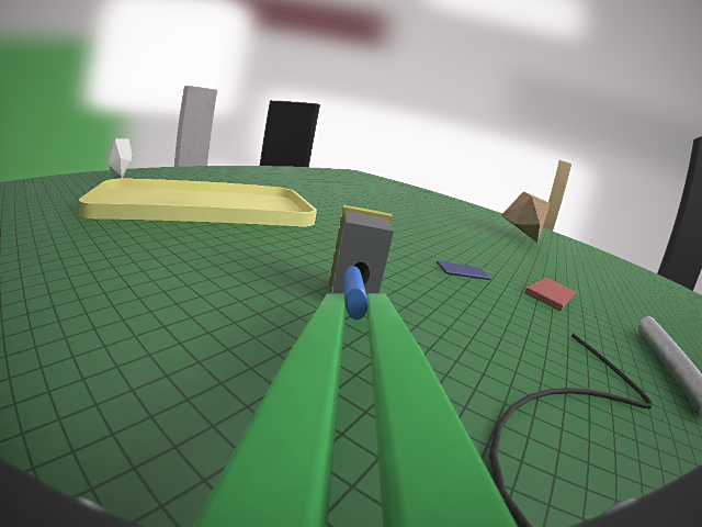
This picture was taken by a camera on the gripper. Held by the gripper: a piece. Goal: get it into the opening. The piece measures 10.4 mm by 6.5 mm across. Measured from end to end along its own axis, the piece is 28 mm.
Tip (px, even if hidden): (352, 279)
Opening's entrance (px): (359, 275)
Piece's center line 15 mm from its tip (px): (354, 291)
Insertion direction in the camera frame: [-0.01, -0.36, 0.93]
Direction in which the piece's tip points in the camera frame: [-0.04, -0.22, 0.97]
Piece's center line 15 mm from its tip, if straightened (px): (353, 297)
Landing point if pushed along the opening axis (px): (352, 267)
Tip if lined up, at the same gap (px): (360, 287)
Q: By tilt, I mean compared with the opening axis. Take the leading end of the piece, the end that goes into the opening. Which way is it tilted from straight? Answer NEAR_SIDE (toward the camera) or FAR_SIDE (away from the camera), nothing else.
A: FAR_SIDE
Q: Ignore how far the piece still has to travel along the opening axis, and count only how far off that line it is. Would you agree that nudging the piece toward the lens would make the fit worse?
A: Yes
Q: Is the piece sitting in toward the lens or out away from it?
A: in
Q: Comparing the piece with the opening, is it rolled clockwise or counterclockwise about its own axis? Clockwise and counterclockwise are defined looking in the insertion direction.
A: Counterclockwise
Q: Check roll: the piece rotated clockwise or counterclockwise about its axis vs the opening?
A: Counterclockwise
